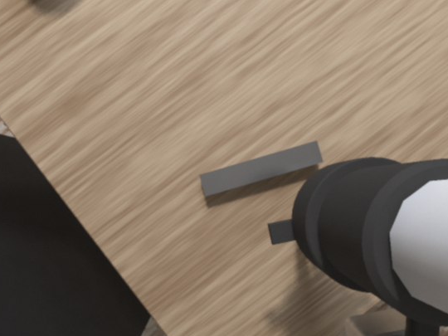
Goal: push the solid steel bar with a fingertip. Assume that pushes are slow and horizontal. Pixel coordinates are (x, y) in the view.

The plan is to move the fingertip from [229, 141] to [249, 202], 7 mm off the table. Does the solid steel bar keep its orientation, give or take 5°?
No
